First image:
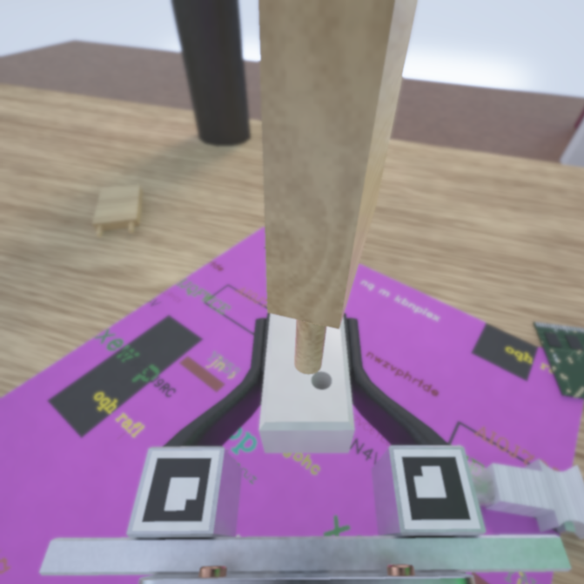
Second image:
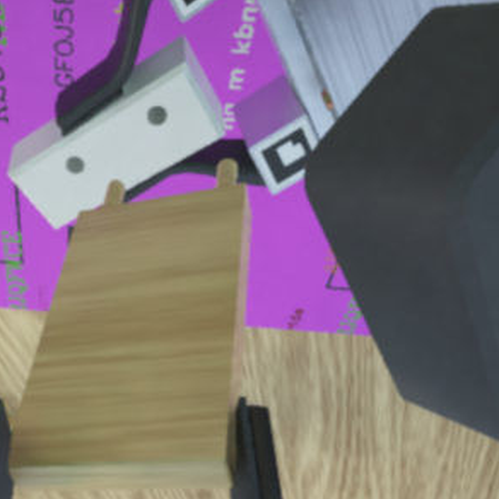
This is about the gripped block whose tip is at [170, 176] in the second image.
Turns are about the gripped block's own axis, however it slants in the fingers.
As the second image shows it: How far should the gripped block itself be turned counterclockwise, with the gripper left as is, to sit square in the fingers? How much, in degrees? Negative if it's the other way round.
-17.1
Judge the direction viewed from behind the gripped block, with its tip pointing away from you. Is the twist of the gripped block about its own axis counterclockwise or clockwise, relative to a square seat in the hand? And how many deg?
Counterclockwise, 17.1°
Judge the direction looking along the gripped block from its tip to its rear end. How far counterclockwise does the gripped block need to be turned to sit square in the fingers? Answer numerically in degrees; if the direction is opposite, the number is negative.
17.1
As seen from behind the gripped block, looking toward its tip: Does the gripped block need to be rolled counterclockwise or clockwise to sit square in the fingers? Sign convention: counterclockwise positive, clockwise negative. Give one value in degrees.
-17.1
